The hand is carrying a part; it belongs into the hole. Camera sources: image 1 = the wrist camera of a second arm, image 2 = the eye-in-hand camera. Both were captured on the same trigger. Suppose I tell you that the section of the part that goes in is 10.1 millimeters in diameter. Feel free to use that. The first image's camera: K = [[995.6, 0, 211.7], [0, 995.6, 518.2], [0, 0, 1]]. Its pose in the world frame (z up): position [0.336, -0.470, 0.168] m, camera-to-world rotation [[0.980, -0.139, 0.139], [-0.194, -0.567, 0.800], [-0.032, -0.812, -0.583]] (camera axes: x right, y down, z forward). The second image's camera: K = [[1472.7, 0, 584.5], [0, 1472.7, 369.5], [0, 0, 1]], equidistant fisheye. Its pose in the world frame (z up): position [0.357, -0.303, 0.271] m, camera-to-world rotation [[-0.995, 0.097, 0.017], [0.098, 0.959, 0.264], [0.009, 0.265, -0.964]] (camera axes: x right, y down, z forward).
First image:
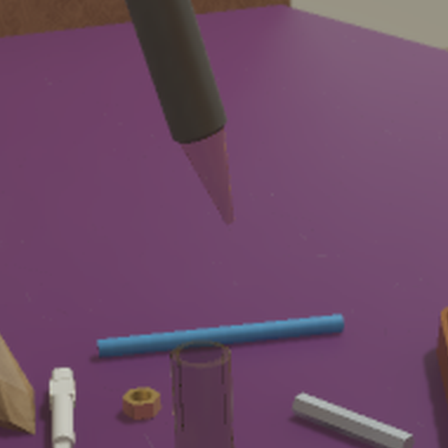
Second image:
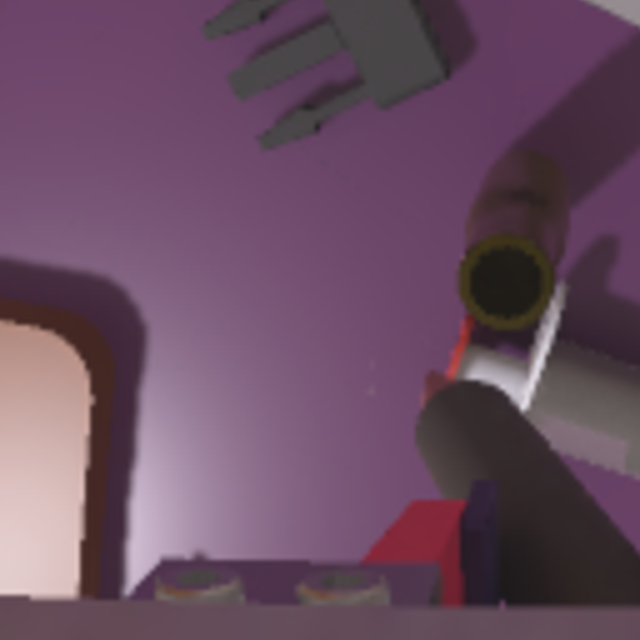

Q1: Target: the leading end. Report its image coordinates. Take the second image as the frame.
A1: [431, 378]
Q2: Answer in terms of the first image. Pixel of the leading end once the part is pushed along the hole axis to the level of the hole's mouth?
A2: [232, 338]
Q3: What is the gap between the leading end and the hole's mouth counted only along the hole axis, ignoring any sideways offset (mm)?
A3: 28.3
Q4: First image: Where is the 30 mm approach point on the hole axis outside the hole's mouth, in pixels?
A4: [195, 227]
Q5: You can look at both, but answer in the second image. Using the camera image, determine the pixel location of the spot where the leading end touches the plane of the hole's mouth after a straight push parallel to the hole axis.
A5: [449, 325]
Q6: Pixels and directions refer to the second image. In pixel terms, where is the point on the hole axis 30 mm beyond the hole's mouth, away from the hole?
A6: [496, 333]
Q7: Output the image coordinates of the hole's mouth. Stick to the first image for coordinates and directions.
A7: [200, 352]
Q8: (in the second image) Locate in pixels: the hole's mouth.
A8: [506, 282]
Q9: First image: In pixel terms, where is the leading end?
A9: [230, 222]
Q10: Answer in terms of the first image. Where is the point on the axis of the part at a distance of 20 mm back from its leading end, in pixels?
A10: [201, 134]
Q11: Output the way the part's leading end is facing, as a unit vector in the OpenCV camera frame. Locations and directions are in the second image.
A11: [-0.29, -0.28, 0.91]
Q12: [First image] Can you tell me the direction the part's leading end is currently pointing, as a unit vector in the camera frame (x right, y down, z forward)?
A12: [0.31, 0.77, 0.55]
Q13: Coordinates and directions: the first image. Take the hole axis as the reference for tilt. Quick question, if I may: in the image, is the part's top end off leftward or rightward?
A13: It is off 16° leftward.
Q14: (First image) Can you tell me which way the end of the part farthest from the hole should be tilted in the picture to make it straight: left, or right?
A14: Right
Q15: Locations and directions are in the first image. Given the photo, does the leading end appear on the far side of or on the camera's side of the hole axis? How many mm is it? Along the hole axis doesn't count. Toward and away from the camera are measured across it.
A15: 7.0 mm to the far side
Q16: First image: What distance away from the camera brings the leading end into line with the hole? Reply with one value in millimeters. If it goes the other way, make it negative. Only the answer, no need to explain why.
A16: -7.0
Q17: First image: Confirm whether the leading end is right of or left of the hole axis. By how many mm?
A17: 7.7 mm right
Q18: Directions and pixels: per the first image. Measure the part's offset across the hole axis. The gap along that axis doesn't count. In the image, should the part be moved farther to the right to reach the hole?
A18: No
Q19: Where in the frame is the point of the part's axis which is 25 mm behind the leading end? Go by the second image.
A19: [476, 443]
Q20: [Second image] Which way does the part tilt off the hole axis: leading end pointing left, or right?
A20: Left
